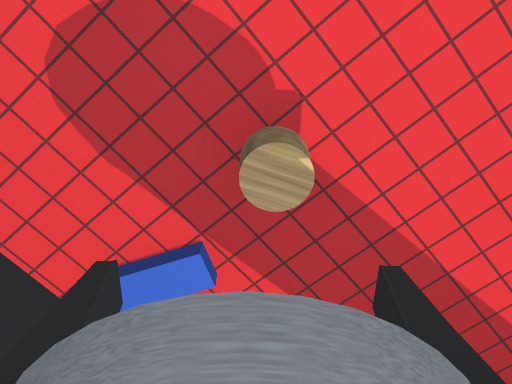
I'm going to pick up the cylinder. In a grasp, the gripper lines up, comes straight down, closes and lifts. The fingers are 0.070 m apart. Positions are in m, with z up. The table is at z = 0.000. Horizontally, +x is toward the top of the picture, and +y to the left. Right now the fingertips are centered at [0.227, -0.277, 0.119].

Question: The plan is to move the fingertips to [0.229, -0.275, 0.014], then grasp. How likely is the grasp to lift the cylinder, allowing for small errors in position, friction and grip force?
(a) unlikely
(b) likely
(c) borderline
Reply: c

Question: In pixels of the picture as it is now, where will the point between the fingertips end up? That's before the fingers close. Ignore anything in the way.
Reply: [247, 144]

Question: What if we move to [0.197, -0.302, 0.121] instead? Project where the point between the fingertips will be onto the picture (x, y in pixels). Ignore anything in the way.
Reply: [334, 368]

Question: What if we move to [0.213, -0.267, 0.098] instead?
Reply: [220, 277]
